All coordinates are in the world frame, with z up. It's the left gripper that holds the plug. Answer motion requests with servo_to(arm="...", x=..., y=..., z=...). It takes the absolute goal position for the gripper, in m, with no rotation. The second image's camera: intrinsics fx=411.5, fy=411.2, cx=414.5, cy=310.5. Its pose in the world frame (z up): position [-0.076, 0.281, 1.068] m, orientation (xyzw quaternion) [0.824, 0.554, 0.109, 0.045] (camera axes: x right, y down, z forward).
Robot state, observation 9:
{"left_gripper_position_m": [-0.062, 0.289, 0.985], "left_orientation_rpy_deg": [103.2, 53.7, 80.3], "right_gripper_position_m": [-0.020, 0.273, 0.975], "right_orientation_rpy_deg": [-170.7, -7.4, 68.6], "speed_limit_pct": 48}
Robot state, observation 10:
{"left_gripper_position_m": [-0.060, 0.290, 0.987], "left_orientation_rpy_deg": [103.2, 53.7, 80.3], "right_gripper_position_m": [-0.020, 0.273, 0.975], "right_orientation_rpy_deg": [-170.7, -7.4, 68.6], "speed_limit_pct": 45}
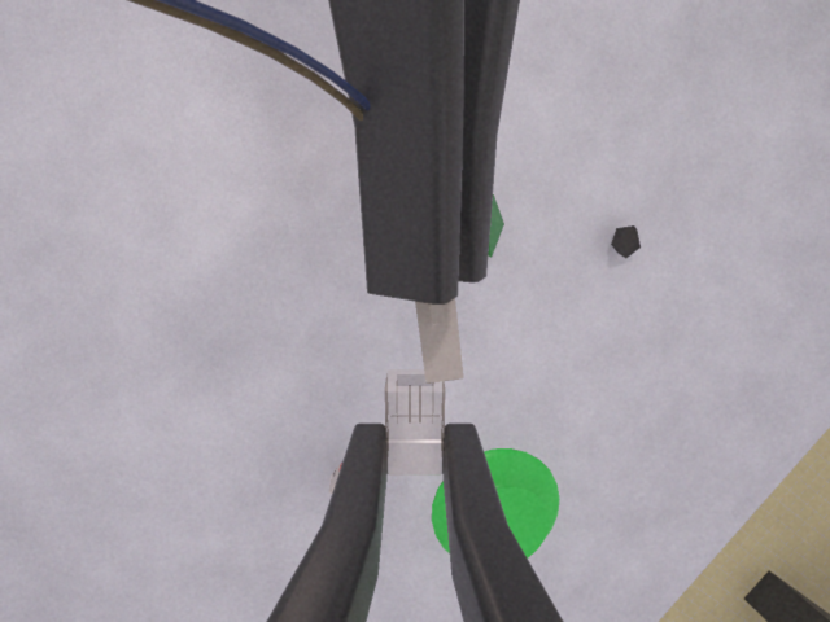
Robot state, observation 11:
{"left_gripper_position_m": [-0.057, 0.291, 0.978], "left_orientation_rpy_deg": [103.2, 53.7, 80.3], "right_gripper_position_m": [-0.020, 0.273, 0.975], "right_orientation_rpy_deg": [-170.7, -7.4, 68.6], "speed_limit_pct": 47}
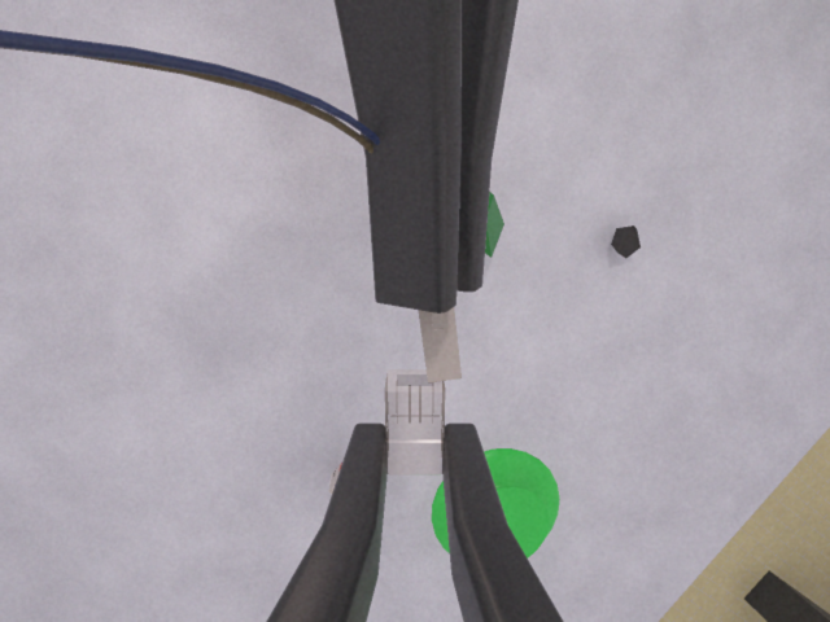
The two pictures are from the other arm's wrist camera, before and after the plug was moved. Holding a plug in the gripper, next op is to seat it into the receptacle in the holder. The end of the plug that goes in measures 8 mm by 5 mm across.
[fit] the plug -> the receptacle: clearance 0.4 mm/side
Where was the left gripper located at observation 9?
[-0.062, 0.289, 0.985]
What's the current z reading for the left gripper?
0.978 m
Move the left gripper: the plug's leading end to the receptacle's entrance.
servo_to(arm="left", x=-0.059, y=0.284, z=0.977)
